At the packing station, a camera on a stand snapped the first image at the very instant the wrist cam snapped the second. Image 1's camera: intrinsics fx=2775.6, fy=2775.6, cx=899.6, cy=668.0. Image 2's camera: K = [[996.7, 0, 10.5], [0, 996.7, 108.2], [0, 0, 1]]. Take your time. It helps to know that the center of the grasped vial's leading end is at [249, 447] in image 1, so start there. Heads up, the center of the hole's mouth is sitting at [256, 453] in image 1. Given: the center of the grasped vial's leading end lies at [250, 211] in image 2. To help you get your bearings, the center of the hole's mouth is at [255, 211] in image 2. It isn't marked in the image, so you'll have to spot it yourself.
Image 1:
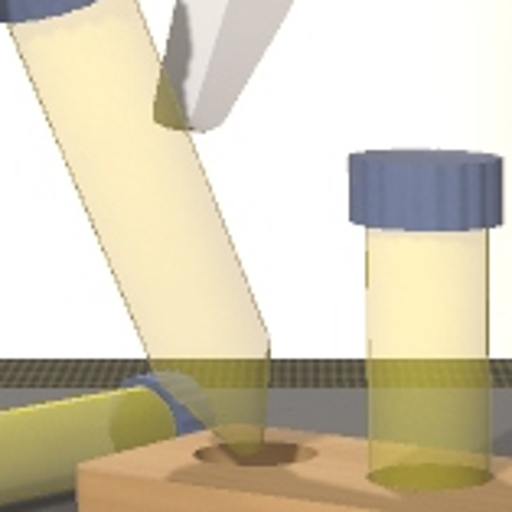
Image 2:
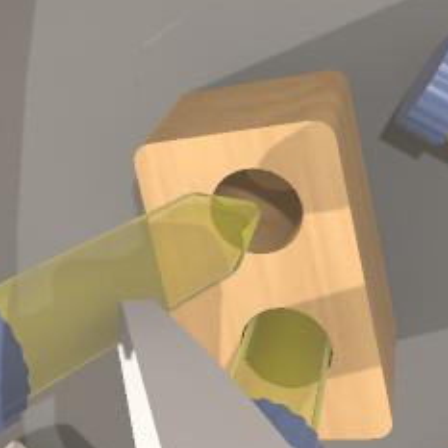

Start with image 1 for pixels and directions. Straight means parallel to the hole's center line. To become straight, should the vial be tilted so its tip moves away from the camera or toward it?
It should be tilted so its tip moves toward the camera.
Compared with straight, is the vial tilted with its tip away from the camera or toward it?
It's tilted with its tip away from the camera.
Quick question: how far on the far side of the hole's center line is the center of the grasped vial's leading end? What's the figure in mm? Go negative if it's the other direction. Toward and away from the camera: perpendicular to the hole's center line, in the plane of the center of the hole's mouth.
-0.3
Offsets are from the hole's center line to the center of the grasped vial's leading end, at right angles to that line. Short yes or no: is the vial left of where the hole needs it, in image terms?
Yes
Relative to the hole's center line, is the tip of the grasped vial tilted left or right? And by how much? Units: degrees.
Right, 18 deg
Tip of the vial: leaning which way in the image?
Right
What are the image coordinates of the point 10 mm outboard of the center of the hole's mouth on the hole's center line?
[254, 385]
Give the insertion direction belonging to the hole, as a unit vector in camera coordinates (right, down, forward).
[-0.03, 0.96, 0.27]
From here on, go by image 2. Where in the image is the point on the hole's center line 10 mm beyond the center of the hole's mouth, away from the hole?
[248, 231]
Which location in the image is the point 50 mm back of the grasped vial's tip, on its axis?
[78, 304]
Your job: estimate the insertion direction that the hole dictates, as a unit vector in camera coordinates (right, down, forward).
[0.36, -0.28, 0.89]
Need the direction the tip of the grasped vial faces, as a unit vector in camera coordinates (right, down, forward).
[0.72, -0.23, 0.66]
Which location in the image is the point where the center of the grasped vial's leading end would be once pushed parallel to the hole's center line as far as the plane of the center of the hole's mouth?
[251, 209]
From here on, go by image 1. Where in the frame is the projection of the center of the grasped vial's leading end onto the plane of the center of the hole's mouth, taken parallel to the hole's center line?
[250, 454]
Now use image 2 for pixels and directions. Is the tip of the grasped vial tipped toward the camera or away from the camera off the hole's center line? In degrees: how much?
Toward, 8 deg
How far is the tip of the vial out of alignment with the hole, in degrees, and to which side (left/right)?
23 degrees, right
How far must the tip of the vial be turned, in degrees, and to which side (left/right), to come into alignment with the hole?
23 degrees, left
